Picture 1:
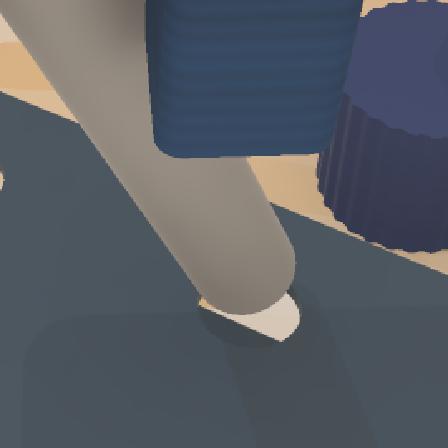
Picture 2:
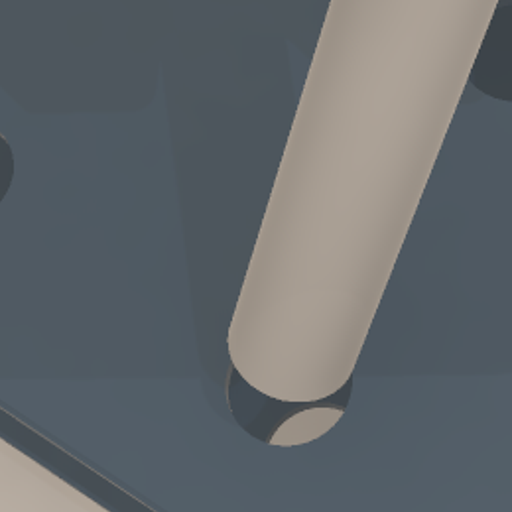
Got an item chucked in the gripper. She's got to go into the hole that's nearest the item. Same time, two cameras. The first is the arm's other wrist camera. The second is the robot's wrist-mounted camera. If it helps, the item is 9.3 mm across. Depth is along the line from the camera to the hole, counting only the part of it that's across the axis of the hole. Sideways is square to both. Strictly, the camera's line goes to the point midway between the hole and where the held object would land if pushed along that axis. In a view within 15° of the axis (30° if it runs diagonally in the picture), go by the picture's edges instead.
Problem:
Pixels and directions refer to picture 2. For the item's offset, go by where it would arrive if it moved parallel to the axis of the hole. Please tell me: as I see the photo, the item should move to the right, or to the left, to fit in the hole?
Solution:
To the left
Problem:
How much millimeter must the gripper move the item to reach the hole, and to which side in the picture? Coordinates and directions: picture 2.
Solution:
1.2 mm to the left
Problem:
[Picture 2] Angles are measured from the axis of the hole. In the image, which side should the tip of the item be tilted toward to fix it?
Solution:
Right
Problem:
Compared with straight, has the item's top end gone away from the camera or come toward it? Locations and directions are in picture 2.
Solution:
Away
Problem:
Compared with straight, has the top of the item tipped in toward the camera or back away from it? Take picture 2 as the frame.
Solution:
It has tipped 9.4 degrees back away from the camera.
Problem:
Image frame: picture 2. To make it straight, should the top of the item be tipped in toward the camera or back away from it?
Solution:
It should be tipped 9.4 degrees in toward the camera.
